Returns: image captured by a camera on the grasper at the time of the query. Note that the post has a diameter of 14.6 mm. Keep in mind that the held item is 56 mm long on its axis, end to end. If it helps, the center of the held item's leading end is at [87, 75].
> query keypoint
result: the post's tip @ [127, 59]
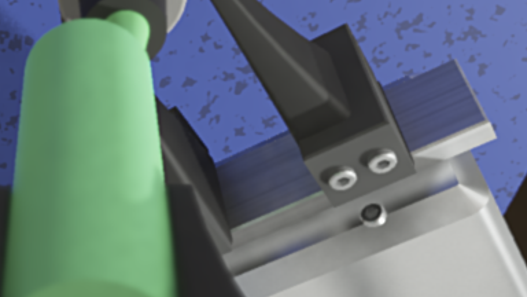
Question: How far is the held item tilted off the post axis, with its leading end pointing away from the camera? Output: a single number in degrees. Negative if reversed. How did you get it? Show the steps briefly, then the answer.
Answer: Leading end at [87, 75]
30 mm back along its center line: [88, 195]
If it were straight, that would be at [89, 202]
The difference has a component of 7.3 px towards the camera
At about 6.62 px/mm, that's 7.3 / 6.62 = 1.1 mm
Its rear end leans asin(1.1 / 30) = 2° that way, so its leading end points away from the camera
=> 2

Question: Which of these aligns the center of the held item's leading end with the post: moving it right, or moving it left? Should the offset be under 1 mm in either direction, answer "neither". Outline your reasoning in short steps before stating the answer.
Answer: Leading end at [87, 75], post at [127, 59]
Gap along the axis ≈ 4.7 mm
Pushed straight on, it lands at [87, 59]
Its miss has a component of 39.6 px left
Scale that way ≈ 6.76 px/mm
Offset = 39.6 / 6.76 = 5.9 mm
=> Right
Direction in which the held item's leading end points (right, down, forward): [0.02, -0.55, 0.83]
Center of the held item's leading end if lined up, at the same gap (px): [128, 75]
